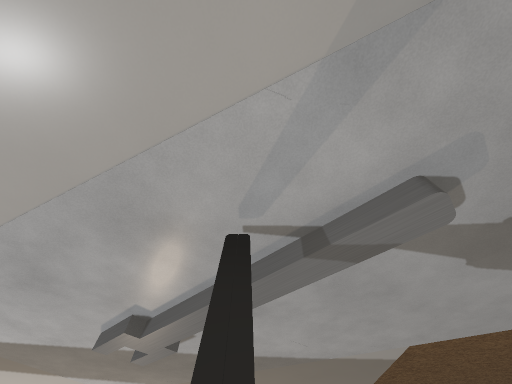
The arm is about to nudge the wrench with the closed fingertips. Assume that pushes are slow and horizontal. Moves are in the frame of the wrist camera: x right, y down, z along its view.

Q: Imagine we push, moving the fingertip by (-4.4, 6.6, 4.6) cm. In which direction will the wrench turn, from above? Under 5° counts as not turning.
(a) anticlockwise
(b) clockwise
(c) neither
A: c
